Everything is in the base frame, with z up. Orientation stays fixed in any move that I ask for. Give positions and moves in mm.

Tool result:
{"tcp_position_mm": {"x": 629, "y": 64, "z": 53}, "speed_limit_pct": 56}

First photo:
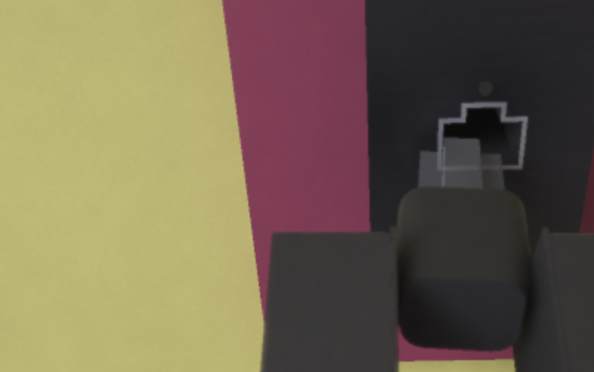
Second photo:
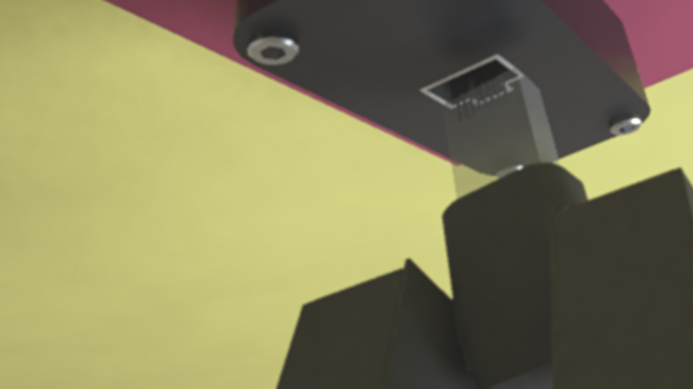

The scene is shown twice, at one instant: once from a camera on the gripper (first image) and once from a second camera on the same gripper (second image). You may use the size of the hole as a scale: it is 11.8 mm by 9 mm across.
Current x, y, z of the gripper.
{"x": 629, "y": 64, "z": 53}
